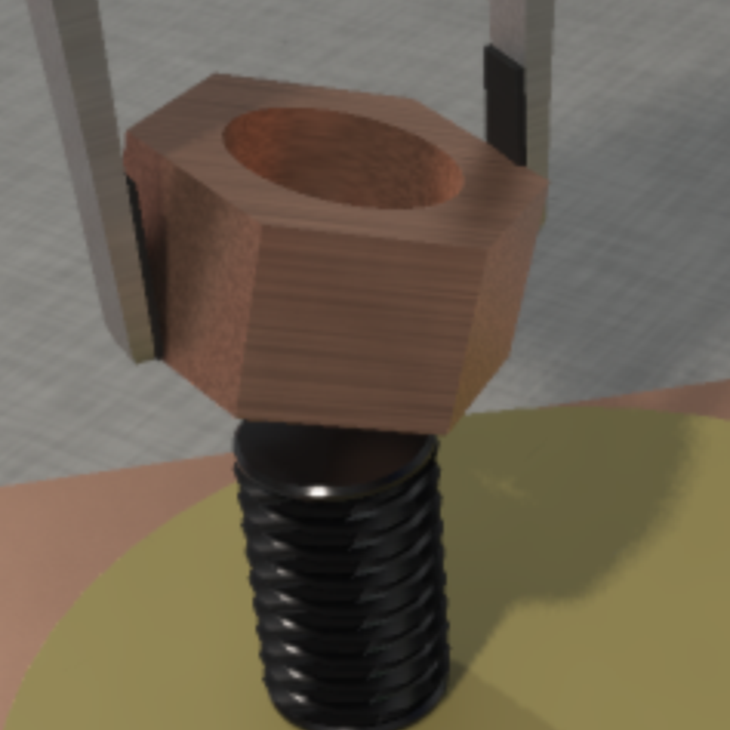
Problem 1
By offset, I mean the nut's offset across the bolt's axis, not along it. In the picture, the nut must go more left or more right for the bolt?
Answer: More right
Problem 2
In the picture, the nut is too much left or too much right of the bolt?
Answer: Too much left
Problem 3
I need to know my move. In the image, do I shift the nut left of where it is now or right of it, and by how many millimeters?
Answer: Right of it, 1.2 mm
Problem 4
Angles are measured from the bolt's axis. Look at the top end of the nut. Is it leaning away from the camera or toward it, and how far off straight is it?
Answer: Away from the camera, 4.8 degrees
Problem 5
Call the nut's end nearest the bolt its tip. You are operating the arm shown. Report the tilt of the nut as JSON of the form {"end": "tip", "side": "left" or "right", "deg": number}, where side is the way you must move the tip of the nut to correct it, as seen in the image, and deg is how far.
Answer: {"end": "tip", "side": "right", "deg": 14.2}
